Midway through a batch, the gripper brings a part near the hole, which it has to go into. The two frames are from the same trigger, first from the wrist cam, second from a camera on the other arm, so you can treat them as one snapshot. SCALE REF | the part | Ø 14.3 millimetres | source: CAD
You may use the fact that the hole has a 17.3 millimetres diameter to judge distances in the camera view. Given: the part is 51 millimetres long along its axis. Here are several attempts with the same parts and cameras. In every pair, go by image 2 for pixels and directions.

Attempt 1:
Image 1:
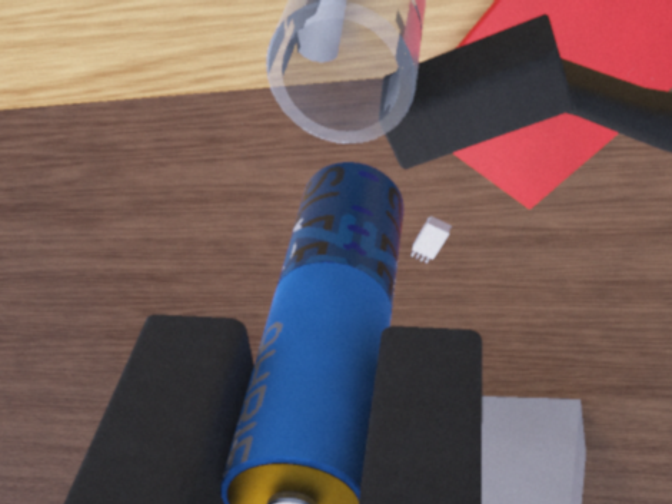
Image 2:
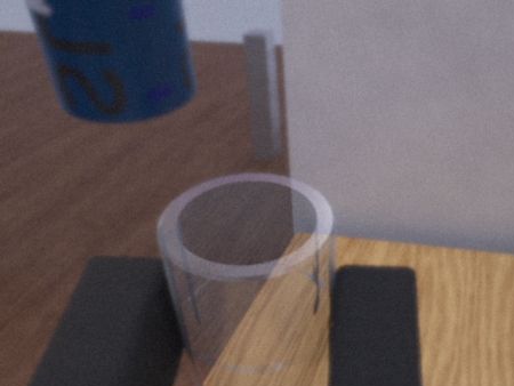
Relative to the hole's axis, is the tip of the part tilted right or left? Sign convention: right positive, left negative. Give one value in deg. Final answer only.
0
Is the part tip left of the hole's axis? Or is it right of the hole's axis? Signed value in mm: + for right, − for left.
-11

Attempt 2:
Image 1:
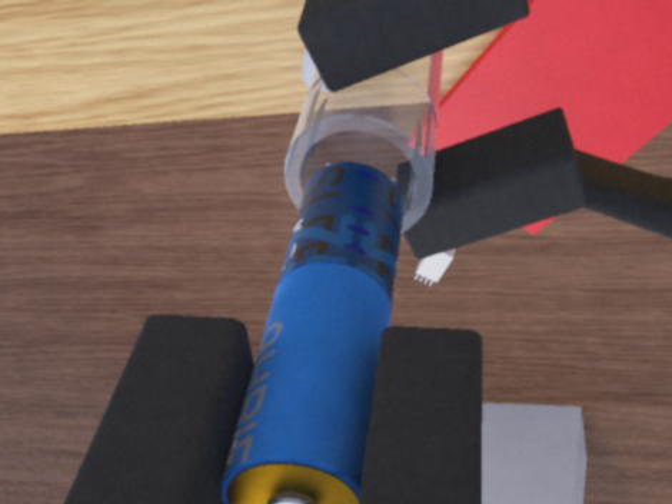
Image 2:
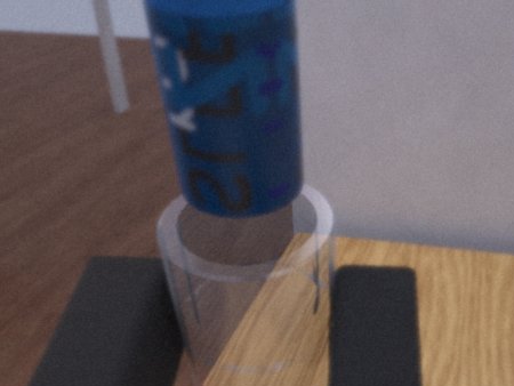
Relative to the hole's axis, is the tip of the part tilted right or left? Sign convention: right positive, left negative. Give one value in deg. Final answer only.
0
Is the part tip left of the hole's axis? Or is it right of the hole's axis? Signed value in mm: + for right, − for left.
0

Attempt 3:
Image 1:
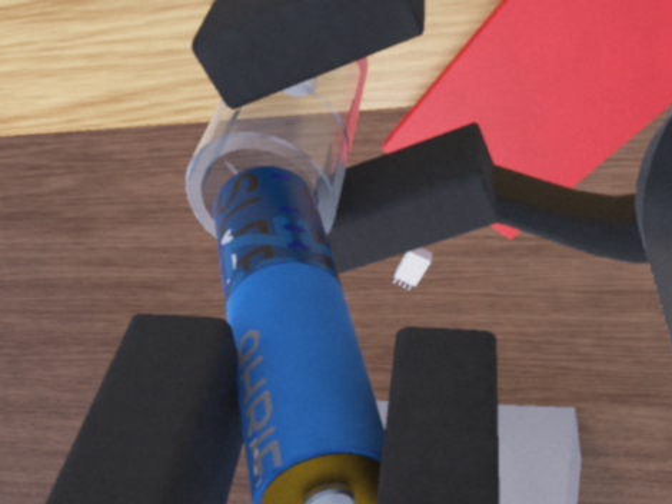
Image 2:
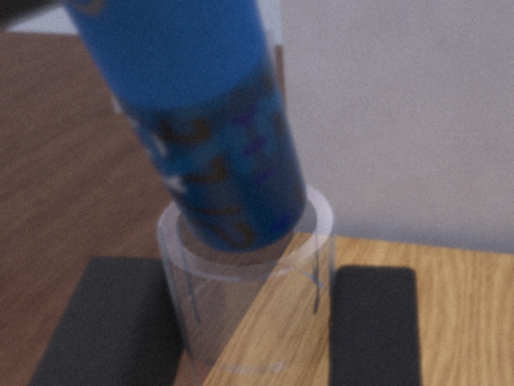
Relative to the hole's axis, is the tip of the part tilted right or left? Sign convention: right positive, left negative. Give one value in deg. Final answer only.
+10
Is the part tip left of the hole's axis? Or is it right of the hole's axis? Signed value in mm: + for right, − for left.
0

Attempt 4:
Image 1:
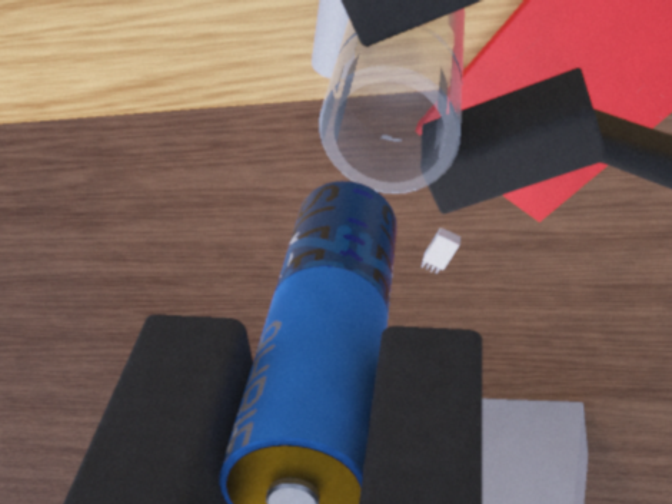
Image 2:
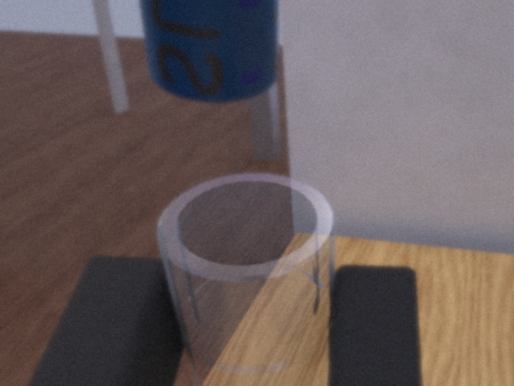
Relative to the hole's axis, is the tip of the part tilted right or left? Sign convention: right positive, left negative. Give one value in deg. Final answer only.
-4
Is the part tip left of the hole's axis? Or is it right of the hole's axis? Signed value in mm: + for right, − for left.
-2

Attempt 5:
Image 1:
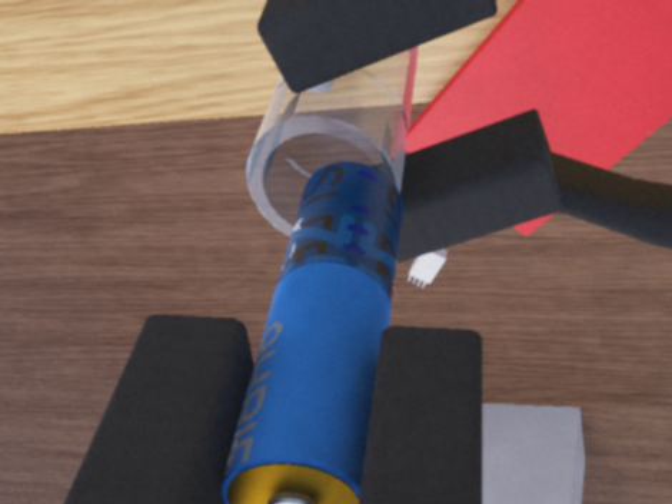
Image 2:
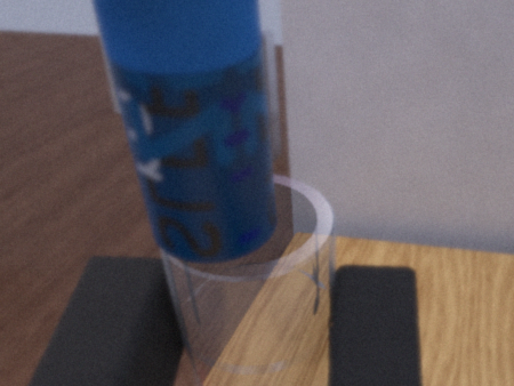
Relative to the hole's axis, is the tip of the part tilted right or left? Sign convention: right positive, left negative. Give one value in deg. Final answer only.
0
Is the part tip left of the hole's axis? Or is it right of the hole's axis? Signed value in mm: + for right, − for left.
-4

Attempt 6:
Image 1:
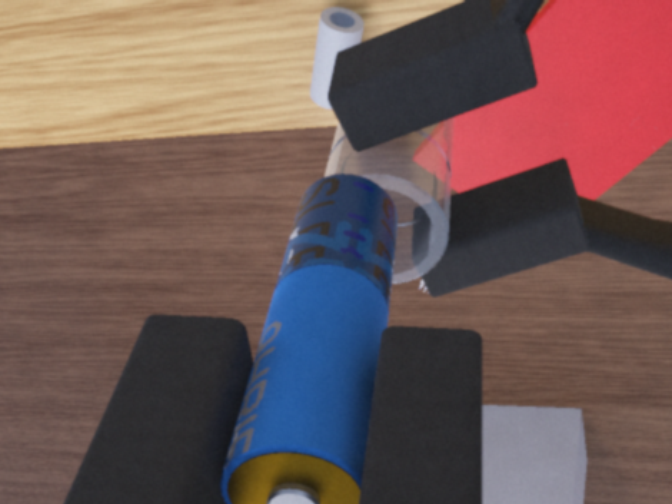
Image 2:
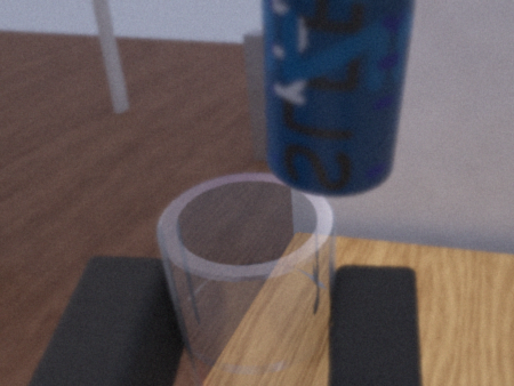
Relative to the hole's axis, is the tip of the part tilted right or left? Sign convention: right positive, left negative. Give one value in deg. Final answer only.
-2
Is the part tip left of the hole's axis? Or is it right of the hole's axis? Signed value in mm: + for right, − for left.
+10
